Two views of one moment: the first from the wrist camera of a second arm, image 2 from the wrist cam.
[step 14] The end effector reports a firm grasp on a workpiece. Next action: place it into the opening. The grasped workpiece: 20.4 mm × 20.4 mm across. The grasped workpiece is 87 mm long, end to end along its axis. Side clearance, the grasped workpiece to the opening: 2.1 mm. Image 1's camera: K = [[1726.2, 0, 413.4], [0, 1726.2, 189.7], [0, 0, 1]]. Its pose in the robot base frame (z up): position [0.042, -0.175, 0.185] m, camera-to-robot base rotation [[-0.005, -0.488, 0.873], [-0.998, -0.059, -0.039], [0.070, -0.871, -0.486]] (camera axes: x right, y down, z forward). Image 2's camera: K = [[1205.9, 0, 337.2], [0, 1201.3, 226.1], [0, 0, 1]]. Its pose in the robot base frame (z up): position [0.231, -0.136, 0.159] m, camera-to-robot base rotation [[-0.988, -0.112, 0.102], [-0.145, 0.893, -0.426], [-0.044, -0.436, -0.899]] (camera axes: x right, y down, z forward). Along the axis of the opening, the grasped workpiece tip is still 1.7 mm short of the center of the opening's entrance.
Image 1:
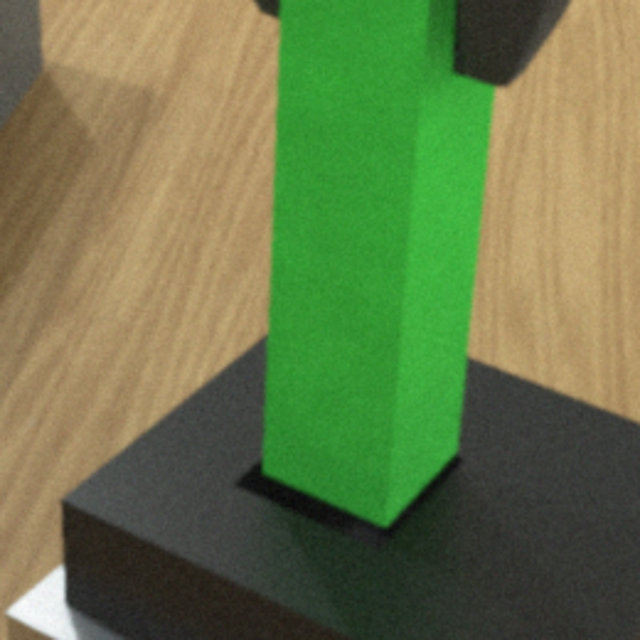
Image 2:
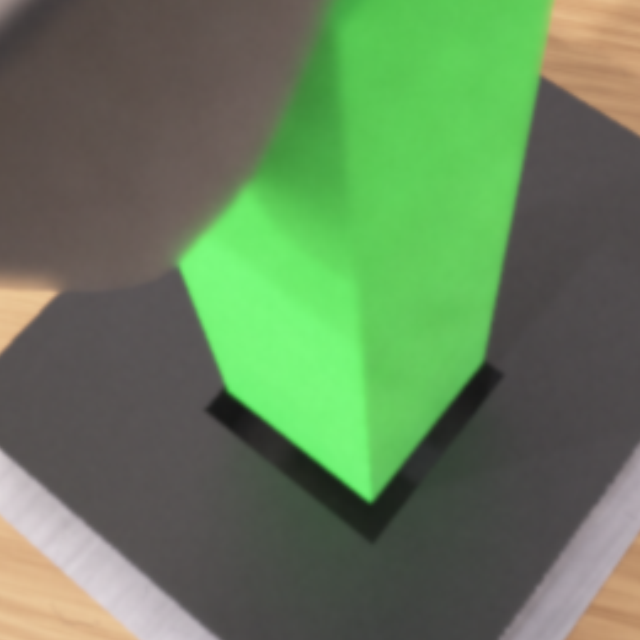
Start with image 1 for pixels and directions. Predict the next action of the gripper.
It's lined up and straight, so slide it straight in.
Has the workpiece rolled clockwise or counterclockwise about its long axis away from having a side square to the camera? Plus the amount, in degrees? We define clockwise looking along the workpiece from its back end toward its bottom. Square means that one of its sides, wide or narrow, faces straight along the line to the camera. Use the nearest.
clockwise, 29.1 deg
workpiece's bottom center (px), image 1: [361, 462]
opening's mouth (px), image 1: [351, 471]
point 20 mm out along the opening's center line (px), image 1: [358, 358]
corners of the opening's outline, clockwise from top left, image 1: [232, 484], [325, 401], [465, 459], [379, 550]
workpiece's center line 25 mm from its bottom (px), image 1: [371, 318]
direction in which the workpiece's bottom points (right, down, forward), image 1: [-0.07, 0.87, 0.49]
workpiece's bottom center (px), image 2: [356, 376]
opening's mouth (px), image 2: [354, 392]
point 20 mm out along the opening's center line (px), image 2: [348, 329]
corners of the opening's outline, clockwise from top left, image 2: [338, 255], [505, 374], [372, 545], [203, 410]
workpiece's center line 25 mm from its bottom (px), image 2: [348, 290]
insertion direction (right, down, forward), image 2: [0.04, 0.44, 0.90]
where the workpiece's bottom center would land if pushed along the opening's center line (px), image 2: [356, 381]
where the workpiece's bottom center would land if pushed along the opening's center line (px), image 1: [360, 472]
